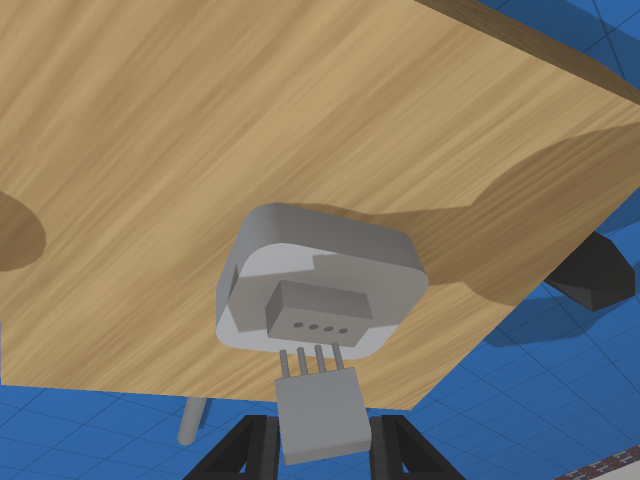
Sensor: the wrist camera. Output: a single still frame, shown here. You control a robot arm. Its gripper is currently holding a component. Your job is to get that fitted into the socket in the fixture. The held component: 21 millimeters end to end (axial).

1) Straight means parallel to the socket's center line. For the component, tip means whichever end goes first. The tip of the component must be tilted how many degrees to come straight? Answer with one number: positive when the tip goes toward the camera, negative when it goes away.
+2.1°

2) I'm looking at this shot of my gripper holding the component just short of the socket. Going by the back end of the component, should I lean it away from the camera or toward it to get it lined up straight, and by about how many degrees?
Away from the camera, 2.1°

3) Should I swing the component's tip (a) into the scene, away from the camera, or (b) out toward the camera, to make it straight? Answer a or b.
b

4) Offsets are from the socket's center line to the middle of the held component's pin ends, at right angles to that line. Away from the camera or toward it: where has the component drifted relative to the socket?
Toward it

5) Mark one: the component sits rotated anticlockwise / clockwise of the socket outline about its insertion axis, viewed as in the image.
anticlockwise

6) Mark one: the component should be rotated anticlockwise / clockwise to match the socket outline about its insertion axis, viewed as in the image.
clockwise

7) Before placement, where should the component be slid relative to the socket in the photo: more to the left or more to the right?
It should be slid more to the right.

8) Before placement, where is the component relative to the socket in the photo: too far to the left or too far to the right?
It's too far to the left.

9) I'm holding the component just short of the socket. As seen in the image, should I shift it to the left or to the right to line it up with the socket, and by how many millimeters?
To the right, 3 mm
